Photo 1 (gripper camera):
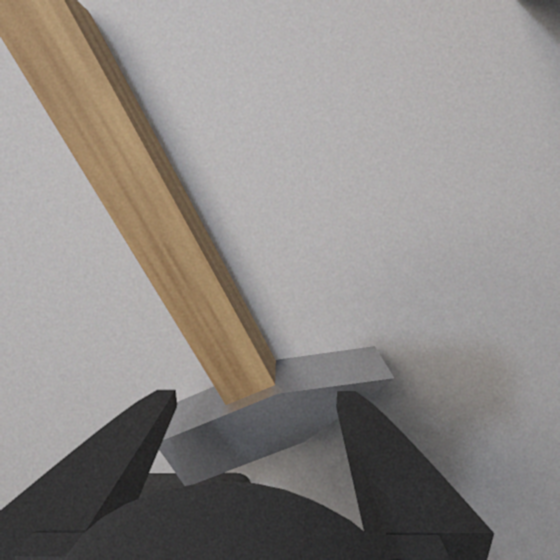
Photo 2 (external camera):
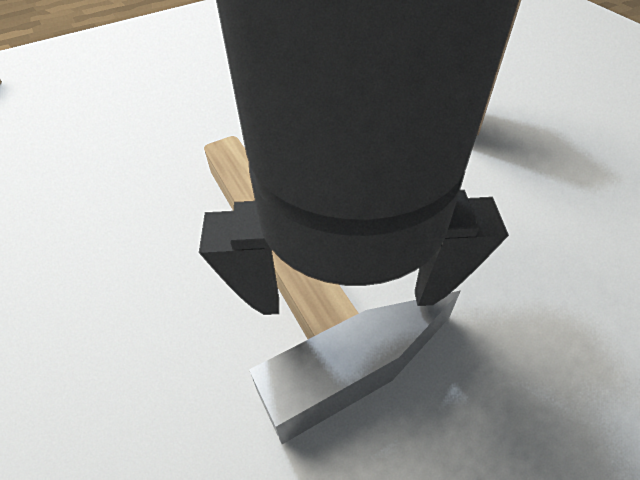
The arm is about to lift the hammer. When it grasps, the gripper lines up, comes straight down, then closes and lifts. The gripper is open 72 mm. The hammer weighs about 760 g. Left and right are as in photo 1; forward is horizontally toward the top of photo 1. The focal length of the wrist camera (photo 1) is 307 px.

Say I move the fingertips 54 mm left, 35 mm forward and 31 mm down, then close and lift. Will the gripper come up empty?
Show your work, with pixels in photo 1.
Open fingertips: [86, 301] and [225, 302]
Their height above the table: 5 mm
Way in: a finger hits the hammer at [219, 307].
Answer: Yes.

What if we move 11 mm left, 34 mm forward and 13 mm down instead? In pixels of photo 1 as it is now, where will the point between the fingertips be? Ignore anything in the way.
[232, 316]

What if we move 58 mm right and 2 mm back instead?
[384, 401]

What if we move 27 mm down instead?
[260, 365]
